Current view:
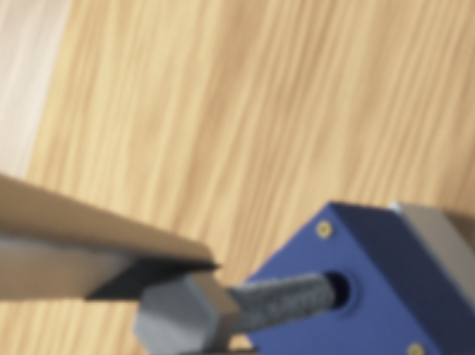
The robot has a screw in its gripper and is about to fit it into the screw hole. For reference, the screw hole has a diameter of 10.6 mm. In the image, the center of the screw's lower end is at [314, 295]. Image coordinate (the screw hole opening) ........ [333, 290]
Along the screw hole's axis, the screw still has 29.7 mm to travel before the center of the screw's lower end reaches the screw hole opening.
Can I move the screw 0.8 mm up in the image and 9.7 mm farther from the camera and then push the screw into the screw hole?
No. Swing the screw's rear end 3 deg up in the image and 5 deg farther from the camera, pivoting on its leading end. Then make that move, and slide it straight in.
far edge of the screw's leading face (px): [295, 296]
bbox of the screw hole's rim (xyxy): [315, 270, 351, 311]
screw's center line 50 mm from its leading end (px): [211, 315]
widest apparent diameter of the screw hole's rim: 41 px
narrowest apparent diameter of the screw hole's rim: 36 px
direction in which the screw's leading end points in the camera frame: [0.37, -0.08, 0.93]
